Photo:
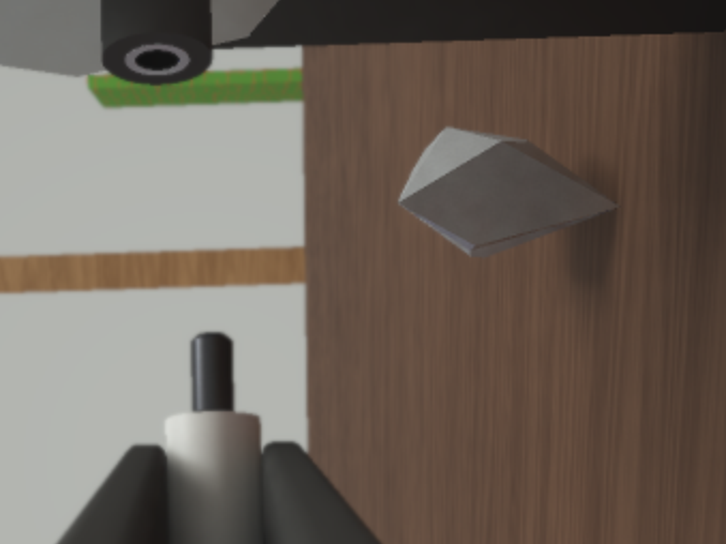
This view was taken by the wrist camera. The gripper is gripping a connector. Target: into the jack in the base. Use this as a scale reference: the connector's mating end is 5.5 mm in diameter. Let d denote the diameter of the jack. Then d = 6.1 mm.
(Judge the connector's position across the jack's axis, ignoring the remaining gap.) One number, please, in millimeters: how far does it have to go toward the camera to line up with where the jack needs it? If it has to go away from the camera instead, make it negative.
-2 mm

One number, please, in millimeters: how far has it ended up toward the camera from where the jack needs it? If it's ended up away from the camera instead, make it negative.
+2 mm

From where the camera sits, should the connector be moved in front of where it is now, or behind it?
behind

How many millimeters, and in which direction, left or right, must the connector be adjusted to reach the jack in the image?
6 mm, left

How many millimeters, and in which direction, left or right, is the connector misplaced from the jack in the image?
6 mm, right

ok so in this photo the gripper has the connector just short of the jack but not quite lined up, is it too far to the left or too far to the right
too far to the right
